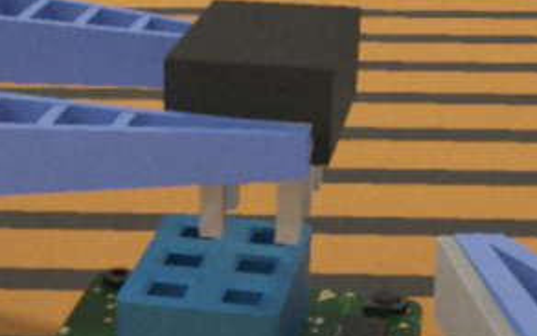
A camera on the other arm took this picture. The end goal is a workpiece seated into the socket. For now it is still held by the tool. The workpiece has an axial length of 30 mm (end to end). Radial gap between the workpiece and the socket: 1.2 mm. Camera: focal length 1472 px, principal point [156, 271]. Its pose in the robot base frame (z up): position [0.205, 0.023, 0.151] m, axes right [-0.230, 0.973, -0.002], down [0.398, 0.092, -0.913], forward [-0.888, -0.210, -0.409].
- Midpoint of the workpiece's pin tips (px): [263, 208]
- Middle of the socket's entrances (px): [219, 260]
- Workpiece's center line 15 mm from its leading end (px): [265, 121]
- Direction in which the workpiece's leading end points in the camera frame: [0.00, 0.91, 0.41]
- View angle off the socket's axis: 66 degrees
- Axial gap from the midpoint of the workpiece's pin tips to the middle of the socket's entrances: 0.79 cm
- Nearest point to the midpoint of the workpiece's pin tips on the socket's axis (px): [220, 216]
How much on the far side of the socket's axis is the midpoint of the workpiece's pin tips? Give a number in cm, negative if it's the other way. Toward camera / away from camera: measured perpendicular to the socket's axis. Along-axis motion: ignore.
0.37
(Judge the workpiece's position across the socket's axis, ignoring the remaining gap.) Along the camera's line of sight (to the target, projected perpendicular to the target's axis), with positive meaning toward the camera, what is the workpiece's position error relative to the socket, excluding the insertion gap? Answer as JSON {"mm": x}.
{"mm": -3.7}
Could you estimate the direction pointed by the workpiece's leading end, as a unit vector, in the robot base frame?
[0.00, 0.00, -1.00]
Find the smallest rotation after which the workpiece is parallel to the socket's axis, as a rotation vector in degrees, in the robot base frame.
[0, 0, 0]
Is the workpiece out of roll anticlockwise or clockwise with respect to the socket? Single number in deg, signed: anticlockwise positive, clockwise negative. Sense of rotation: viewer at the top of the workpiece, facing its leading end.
0
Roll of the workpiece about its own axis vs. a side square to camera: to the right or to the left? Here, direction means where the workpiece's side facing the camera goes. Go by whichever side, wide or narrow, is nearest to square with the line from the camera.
Left
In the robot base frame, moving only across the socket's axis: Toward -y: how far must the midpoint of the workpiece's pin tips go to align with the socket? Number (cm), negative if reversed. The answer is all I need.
0.62
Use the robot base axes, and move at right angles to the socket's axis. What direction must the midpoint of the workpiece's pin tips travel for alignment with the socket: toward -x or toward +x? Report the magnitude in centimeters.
+x, 0.48 cm
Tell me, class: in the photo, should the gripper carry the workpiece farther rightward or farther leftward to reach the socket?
It should carry it farther leftward.
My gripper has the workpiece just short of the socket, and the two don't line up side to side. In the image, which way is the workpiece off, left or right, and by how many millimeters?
Right, 7.0 mm
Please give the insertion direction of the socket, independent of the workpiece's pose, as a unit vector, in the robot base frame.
[0.00, 0.00, -1.00]
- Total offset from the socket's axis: 0.79 cm
